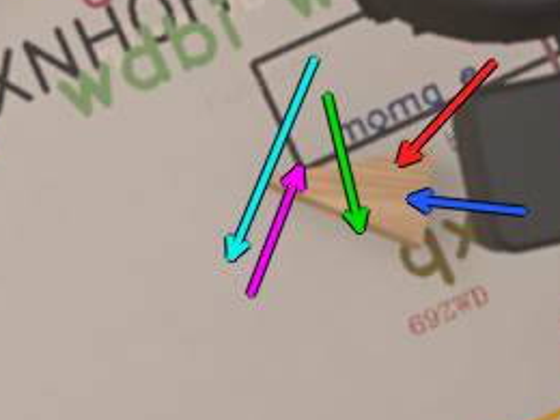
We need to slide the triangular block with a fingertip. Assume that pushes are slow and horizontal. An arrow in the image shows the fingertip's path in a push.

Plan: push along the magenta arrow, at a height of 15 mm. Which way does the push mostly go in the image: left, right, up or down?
up

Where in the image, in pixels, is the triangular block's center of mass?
(370, 194)

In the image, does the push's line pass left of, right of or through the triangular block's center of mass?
Left of it

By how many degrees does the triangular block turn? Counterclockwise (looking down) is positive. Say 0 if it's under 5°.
-36
